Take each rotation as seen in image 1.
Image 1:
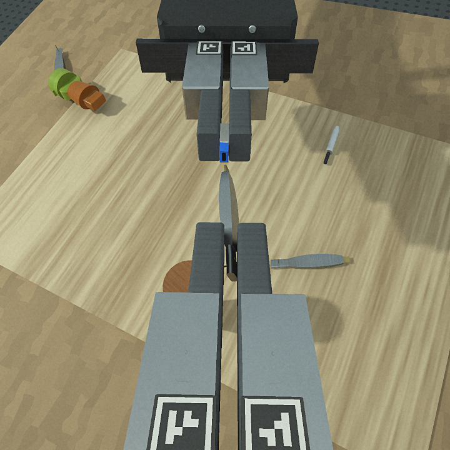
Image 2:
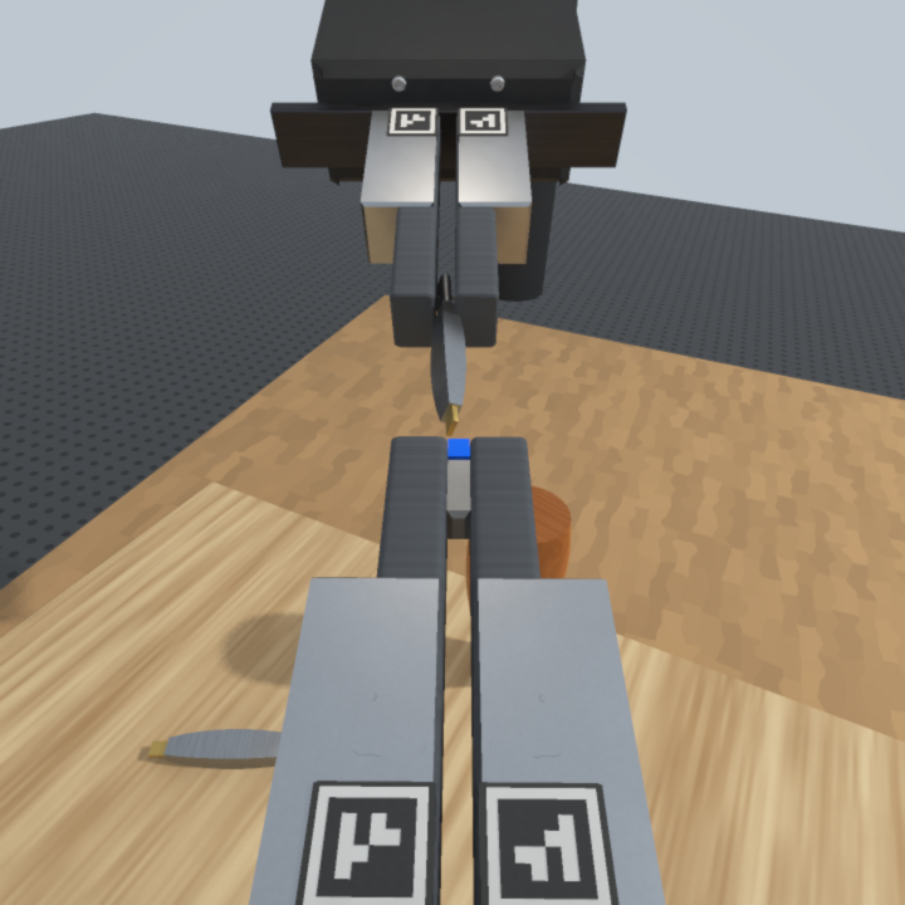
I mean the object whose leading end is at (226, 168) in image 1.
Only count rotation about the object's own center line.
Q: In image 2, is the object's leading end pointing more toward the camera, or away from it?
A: toward
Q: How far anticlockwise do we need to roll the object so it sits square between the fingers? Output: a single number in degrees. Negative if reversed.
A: -20
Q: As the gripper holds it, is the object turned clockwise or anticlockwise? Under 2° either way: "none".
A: anticlockwise
